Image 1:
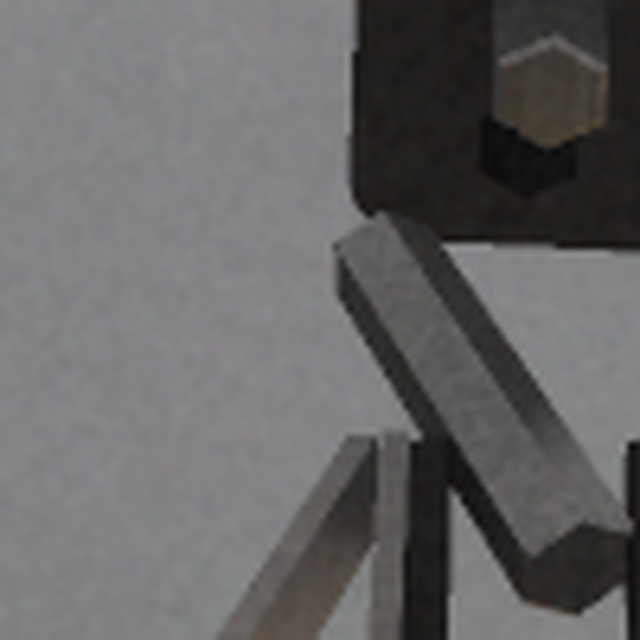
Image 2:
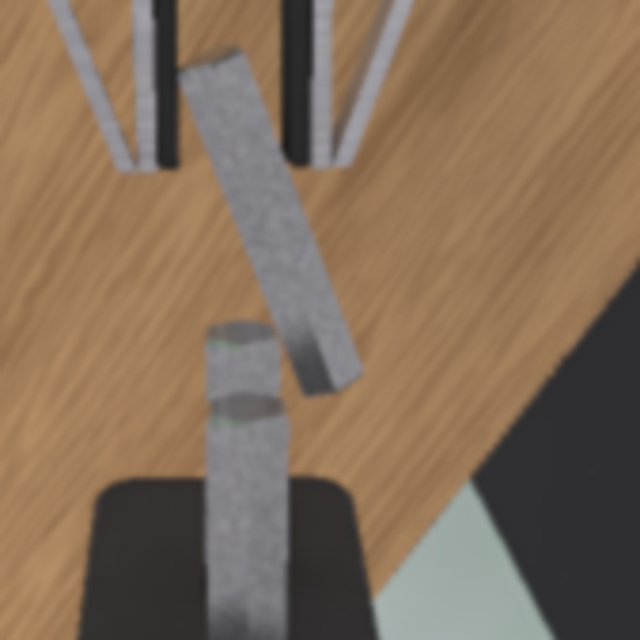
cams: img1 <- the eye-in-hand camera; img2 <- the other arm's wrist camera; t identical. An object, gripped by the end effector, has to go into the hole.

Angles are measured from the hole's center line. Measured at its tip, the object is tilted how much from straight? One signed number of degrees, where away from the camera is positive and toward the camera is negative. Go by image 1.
-1.6°

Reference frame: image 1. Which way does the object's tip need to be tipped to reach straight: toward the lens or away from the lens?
Away from the lens, by 1.6°.

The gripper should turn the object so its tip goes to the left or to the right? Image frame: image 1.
So the tip goes to the right.

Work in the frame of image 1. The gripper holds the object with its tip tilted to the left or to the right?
The tip is tilted to the left.

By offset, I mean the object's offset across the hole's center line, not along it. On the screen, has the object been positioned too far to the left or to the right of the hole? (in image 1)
It has been positioned too far to the left.

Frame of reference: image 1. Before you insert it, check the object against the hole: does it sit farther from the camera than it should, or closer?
Farther

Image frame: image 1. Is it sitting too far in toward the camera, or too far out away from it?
Too far out away from it

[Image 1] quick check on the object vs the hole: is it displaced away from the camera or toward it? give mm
away from the camera, 1.2 mm
